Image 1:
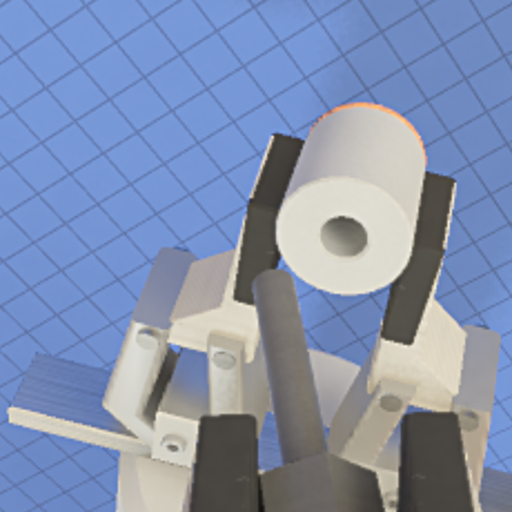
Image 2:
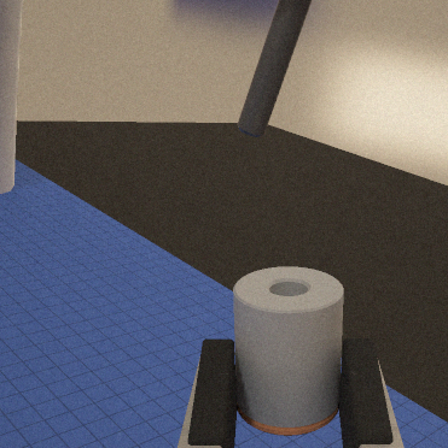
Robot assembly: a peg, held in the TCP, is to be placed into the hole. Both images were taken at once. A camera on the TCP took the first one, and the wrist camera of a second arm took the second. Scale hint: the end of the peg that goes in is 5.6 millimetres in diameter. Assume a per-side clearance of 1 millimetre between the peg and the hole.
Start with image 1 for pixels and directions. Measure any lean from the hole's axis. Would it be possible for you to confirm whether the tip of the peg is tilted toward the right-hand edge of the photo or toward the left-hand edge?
It is tilted toward the left-hand edge.
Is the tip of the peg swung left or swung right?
It's swung left.
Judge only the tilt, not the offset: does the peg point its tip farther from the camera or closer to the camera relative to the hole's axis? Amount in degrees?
6° closer
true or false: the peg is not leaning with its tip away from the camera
true
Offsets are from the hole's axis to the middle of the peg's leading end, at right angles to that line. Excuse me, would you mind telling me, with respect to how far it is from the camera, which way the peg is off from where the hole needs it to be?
Too near the camera
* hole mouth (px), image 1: (343, 239)
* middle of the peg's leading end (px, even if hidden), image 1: (272, 280)
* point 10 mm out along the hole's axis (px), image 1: (334, 273)
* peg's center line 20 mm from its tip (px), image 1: (294, 395)
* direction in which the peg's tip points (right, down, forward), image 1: [-0.18, -0.69, 0.70]
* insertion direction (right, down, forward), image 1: [0.13, -0.55, 0.83]
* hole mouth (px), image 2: (288, 286)
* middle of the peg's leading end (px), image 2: (249, 132)
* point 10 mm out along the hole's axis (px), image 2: (288, 239)
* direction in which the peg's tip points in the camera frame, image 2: [-0.34, 0.84, 0.43]
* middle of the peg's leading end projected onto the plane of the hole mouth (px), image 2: (252, 268)
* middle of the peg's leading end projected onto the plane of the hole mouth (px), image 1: (308, 176)
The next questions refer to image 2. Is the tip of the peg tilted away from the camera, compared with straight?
Yes
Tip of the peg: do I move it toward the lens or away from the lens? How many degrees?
Toward the lens, 7°
